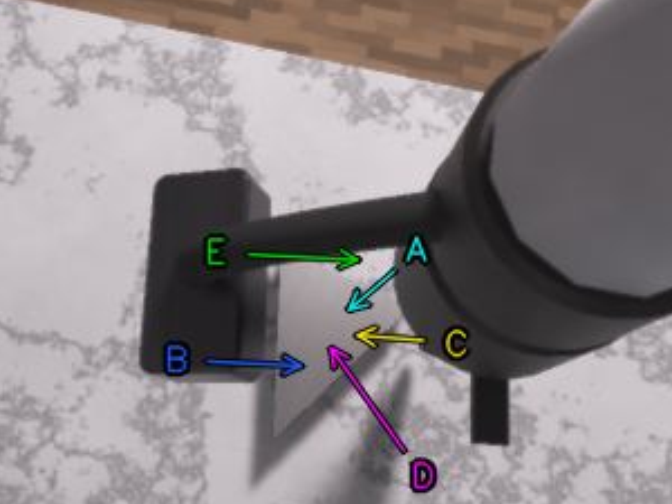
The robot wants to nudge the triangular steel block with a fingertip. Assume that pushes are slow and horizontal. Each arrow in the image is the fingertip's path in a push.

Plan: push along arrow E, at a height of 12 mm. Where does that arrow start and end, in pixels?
From [248, 254] to [357, 259]

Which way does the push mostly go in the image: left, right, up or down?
right

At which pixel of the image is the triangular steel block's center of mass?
[320, 334]

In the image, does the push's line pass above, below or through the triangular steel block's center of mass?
Above it

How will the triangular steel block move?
It slides, and turns clockwise by about 45° (seen from above).
